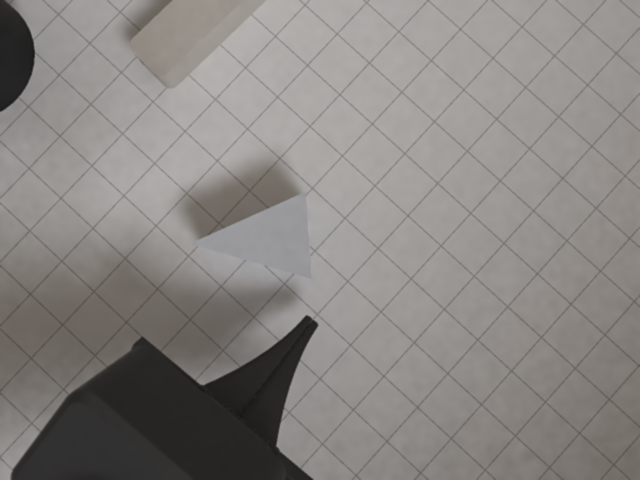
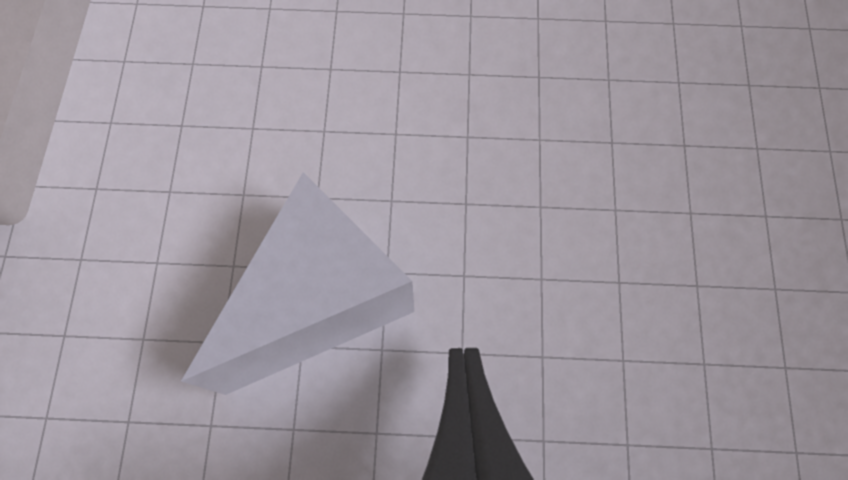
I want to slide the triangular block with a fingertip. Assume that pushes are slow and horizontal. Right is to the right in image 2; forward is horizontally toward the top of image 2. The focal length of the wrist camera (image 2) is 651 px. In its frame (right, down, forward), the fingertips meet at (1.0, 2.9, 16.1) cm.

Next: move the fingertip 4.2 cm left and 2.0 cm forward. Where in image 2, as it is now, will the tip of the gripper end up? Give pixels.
(297, 278)

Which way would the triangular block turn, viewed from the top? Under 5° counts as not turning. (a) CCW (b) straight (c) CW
a
